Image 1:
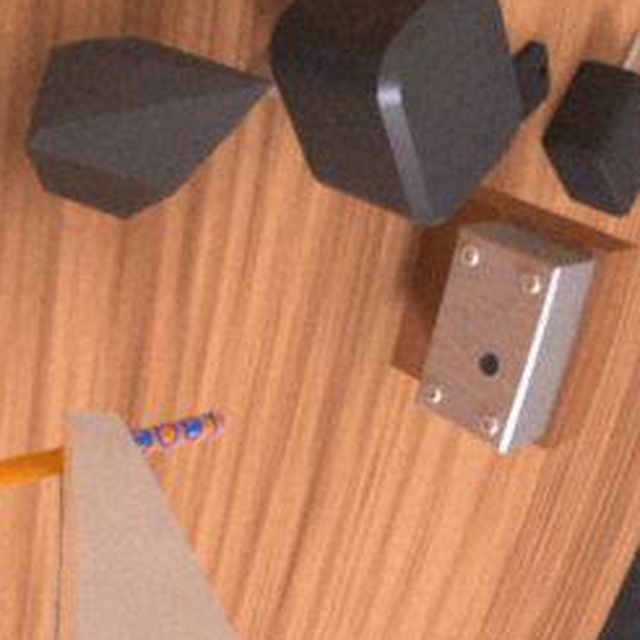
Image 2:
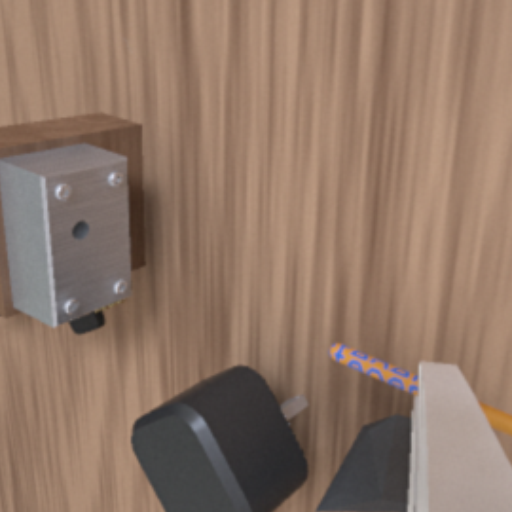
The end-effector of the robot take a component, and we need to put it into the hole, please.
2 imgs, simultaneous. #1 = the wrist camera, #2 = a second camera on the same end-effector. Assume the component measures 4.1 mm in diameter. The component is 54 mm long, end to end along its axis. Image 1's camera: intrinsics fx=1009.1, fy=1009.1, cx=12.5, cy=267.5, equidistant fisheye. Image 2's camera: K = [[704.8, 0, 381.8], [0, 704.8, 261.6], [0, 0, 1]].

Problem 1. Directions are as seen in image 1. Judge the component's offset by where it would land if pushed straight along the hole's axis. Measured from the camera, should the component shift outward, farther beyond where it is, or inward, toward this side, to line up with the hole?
Outward
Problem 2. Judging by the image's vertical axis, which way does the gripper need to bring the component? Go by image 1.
Down
